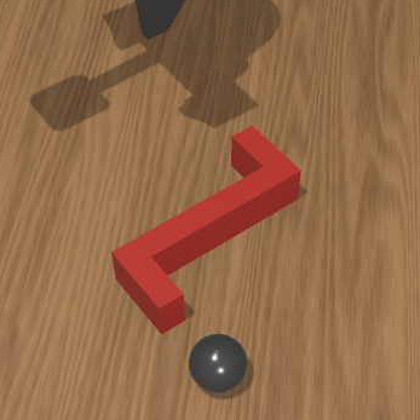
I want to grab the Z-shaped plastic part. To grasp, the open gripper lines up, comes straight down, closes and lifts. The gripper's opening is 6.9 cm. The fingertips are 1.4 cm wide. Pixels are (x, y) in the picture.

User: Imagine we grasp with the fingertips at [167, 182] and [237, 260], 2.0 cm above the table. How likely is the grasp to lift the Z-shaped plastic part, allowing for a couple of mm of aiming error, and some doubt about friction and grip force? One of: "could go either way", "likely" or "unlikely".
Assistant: likely
